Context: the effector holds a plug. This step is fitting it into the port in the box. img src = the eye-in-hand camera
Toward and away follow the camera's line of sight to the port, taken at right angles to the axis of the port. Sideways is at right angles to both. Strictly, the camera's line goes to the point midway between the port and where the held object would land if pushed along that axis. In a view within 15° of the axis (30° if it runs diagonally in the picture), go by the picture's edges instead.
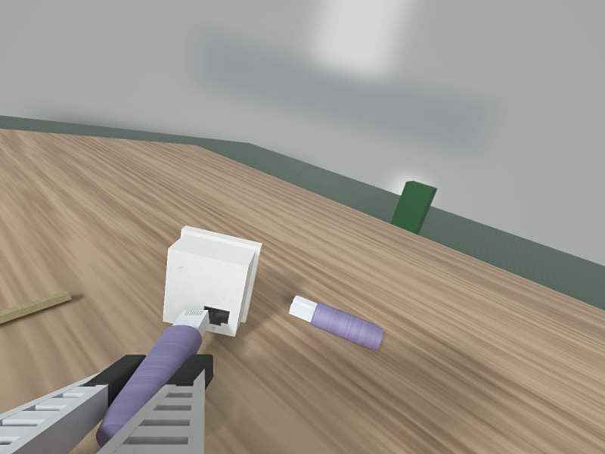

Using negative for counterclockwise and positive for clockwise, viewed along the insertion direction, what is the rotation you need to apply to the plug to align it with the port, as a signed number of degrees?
+14°
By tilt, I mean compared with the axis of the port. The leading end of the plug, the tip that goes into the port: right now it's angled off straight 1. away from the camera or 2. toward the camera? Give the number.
1
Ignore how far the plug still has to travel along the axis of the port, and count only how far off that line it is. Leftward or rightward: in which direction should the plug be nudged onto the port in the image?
Rightward
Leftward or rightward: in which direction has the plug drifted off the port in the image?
Leftward
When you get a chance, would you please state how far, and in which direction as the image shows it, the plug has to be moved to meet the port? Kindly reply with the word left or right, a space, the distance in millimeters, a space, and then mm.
right 7.9 mm
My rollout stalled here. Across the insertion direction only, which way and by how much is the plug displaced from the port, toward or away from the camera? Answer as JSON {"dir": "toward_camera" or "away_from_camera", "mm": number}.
{"dir": "toward_camera", "mm": 2.1}
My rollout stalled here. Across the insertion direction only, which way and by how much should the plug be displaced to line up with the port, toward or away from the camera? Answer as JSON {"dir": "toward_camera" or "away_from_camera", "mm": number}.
{"dir": "away_from_camera", "mm": 2.1}
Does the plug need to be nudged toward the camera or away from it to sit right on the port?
Away from it
